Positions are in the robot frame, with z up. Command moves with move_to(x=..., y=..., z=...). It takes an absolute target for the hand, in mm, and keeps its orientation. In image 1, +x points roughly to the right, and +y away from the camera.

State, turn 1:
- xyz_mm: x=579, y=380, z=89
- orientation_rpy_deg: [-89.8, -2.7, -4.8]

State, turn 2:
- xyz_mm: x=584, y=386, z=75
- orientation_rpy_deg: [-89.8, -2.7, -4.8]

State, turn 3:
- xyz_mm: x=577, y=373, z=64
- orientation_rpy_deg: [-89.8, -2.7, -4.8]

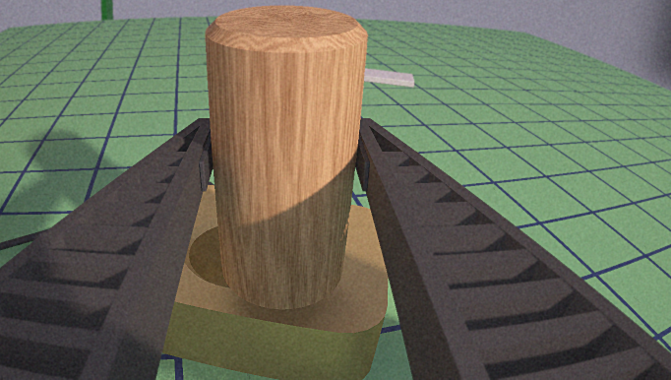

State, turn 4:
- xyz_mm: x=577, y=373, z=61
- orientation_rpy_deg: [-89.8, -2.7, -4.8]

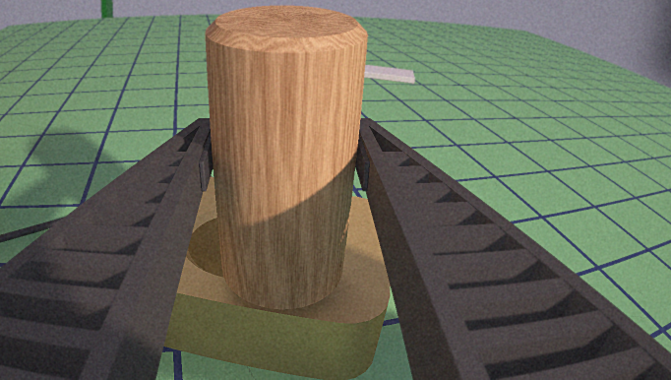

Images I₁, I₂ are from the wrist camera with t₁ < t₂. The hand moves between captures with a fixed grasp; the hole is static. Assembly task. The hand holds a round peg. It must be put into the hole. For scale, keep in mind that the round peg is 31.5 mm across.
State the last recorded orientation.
[-89.8, -2.7, -4.8]

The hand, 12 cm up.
move_to(x=577, y=373, z=181)
